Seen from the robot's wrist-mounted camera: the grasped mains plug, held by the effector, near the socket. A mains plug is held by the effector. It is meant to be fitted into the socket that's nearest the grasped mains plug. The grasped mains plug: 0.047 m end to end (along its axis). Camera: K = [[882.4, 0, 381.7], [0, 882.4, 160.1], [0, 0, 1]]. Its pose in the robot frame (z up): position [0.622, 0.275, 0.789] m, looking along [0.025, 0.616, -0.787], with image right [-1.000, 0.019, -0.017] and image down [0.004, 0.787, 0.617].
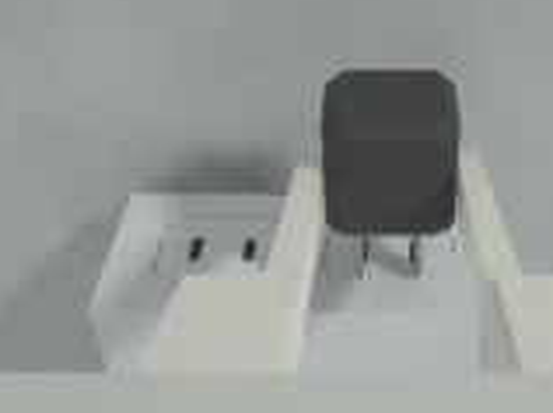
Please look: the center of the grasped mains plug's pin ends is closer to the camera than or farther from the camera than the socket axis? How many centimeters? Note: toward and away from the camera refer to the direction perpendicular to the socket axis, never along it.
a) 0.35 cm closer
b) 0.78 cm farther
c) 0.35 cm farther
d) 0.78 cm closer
d
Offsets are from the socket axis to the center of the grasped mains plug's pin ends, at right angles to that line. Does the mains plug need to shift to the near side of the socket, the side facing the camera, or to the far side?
far
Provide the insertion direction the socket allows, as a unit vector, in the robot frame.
[0.01, 1.00, 0.00]
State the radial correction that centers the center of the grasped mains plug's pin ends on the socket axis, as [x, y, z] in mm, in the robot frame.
[0.1, 0.0, -7.8]
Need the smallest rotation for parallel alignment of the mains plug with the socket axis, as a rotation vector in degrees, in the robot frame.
[-2, 0, 0]
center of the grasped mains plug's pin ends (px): [389, 269]
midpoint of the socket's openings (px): [389, 250]
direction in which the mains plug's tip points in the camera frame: [0.00, 0.81, 0.59]
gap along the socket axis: 0.15 cm
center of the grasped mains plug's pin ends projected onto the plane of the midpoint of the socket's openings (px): [389, 274]
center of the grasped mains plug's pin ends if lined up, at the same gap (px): [389, 246]
